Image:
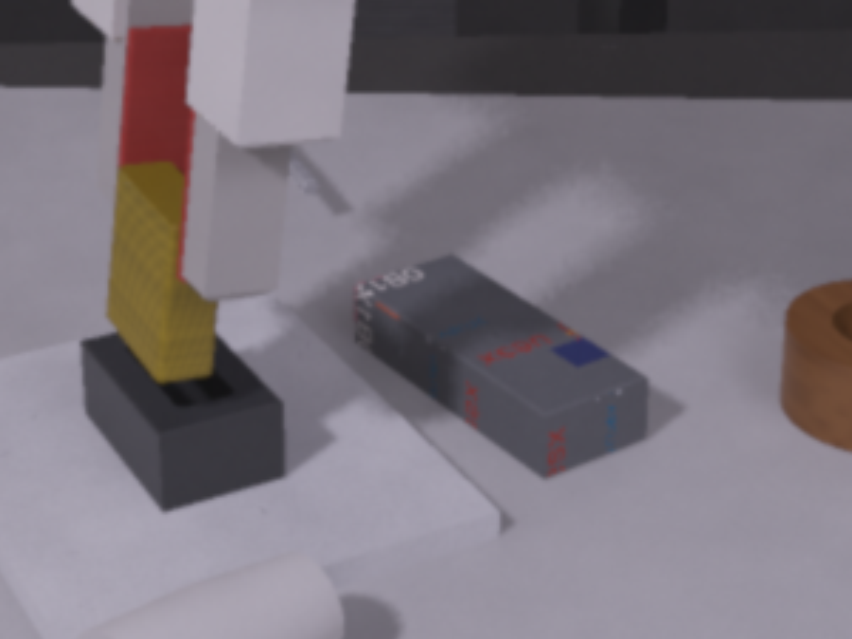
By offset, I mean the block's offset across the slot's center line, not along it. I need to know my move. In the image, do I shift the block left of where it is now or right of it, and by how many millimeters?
Right of it, 3.3 mm

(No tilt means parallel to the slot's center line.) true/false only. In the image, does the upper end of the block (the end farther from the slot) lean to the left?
false

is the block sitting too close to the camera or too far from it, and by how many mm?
too close to the camera, 8.2 mm
